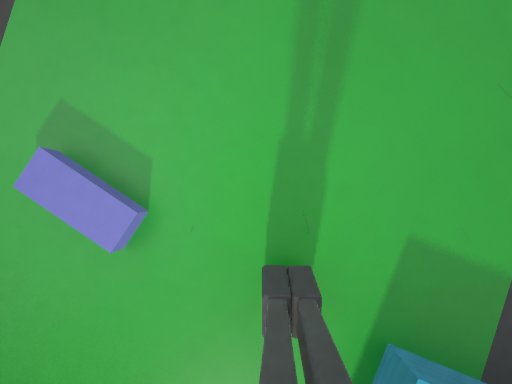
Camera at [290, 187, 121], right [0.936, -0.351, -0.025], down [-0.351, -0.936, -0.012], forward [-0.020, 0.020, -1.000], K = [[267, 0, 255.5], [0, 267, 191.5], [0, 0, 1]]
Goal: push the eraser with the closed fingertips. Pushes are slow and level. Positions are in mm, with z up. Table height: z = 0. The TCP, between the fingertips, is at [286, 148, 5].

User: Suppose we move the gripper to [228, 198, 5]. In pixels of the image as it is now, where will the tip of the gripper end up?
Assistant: [121, 220]

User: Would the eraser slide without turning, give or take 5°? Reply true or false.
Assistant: true
